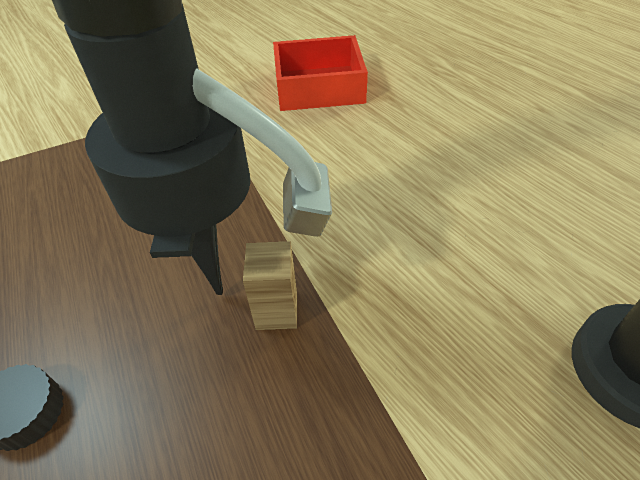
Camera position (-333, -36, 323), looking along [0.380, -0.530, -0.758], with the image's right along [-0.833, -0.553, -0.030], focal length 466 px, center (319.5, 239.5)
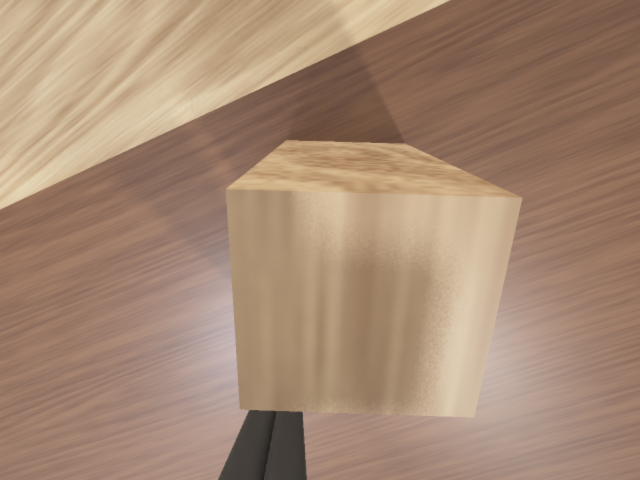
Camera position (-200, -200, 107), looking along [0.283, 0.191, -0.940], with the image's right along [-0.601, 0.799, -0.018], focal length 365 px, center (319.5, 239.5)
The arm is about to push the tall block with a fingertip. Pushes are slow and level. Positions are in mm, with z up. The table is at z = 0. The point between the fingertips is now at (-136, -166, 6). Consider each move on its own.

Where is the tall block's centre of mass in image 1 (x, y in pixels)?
(272, 287)

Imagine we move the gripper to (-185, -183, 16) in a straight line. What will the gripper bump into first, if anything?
The tall block

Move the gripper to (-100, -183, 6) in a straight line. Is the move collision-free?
Yes.
